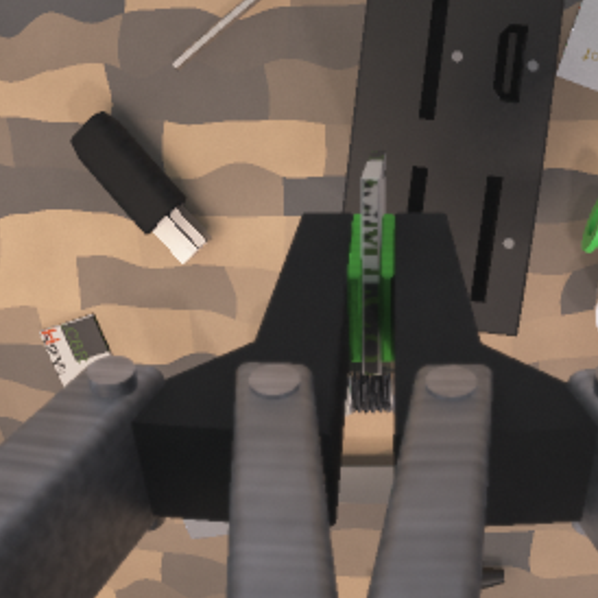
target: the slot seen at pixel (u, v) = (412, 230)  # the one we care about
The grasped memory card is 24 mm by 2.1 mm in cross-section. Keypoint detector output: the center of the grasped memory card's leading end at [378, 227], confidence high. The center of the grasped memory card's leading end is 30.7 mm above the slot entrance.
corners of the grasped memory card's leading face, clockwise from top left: [371, 149], [385, 150], [385, 302], [372, 302]
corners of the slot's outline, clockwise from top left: [412, 165], [428, 167], [412, 293], [396, 291]
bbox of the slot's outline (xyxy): [396, 165, 428, 293]
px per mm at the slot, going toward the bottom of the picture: 5.1
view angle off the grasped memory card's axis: 11°
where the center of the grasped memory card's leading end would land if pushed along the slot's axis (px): [396, 193]
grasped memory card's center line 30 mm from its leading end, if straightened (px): [351, 280]
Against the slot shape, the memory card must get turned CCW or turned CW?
CW
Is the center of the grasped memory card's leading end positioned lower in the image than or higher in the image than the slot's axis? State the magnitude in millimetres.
higher, 7 mm
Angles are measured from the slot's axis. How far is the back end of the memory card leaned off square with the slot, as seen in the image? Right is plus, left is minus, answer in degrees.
5°
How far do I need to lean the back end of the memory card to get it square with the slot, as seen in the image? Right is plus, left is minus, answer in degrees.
-5°
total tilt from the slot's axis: 5°
